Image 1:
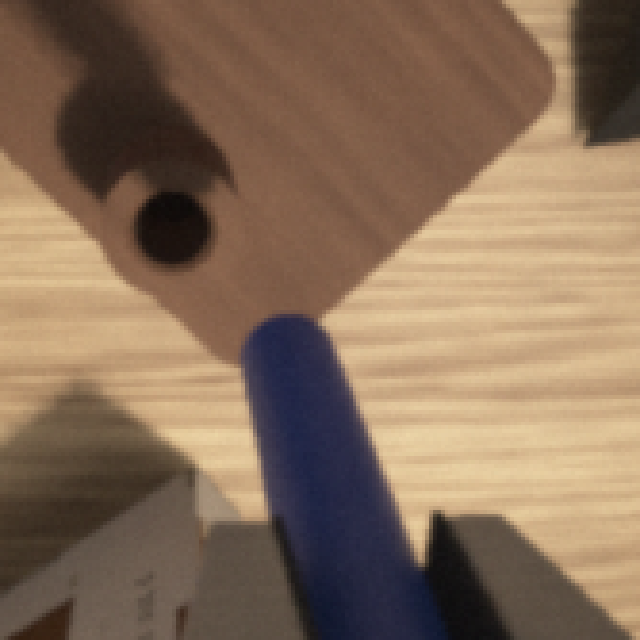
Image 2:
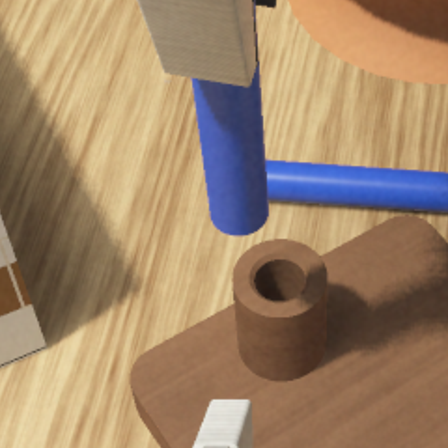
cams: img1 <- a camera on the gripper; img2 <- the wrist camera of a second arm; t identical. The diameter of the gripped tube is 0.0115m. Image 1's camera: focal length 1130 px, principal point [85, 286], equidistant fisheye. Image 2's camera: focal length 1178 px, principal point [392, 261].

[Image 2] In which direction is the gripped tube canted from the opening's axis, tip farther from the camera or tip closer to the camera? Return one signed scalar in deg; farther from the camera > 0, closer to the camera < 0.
1

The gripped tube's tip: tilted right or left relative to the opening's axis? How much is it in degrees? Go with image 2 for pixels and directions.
Right, 1°

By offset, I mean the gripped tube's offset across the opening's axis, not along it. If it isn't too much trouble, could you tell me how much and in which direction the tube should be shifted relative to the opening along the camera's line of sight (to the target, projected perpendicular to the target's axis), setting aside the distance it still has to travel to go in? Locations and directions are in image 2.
12.4 mm away from the camera

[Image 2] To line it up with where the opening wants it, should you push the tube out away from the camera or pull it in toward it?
Push out

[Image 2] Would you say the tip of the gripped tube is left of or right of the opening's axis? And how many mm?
Left, 7.7 mm

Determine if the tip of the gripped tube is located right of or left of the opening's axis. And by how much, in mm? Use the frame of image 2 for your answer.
Left, 7.7 mm
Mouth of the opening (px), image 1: [171, 230]
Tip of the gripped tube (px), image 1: [288, 358]
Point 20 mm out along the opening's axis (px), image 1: [171, 269]
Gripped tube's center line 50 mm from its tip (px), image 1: [355, 597]
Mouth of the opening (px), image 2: [279, 277]
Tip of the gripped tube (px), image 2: [239, 212]
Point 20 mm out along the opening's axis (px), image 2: [278, 225]
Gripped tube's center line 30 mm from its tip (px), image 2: [229, 110]
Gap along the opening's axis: 41.4 mm
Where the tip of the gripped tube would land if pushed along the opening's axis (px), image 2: [248, 324]
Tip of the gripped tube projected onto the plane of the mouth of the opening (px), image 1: [262, 258]
